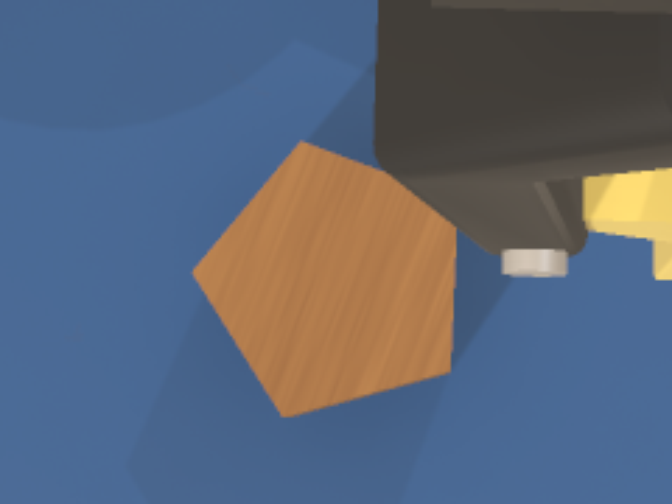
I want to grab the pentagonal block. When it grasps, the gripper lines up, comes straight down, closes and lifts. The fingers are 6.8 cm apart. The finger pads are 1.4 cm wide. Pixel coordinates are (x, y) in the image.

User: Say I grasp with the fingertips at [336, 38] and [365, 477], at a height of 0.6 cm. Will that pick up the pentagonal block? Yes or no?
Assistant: Yes
